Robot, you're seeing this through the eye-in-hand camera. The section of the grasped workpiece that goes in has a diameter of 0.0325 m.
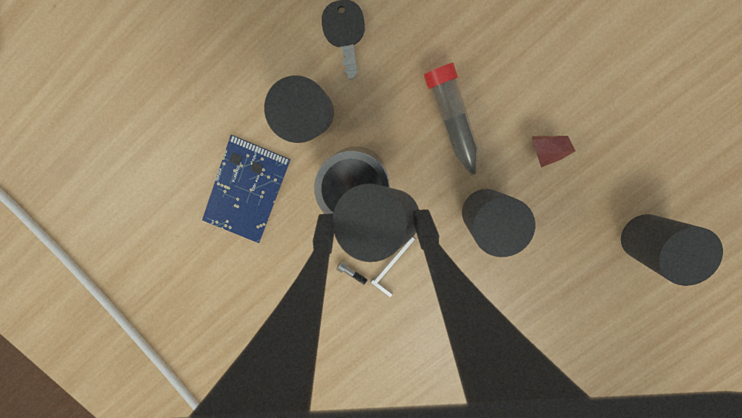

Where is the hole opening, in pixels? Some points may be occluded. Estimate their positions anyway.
(351, 189)
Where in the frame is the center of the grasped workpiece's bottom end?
(392, 217)
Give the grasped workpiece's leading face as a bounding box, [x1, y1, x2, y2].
[365, 189, 420, 245]
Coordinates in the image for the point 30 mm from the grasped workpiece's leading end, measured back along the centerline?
(375, 221)
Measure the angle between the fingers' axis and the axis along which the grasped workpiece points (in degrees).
28°
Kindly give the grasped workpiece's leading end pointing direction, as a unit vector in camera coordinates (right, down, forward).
[0.32, -0.04, 0.95]
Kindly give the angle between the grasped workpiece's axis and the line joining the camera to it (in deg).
16°
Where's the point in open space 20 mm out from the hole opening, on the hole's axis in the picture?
(348, 196)
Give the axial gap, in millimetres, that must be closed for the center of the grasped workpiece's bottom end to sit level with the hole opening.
Can't tell exactly from nearly end-on: probably 0 to 17 mm. A look from the side would settle it.
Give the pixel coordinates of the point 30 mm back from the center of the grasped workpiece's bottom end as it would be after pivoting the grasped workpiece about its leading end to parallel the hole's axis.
(394, 232)
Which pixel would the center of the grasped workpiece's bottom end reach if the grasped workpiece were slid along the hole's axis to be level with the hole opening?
(392, 215)
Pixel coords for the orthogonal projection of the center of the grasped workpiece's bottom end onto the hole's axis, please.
(351, 191)
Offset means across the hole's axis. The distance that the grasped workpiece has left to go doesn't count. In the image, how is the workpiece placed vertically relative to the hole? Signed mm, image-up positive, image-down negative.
-14.1 mm
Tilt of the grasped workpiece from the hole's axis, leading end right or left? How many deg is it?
Right, 17°
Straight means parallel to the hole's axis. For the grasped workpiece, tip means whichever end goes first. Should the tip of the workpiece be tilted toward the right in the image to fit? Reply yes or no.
no
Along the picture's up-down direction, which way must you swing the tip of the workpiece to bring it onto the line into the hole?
Upward
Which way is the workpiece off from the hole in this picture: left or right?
right
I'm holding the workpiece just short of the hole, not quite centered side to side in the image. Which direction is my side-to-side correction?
Leftward.
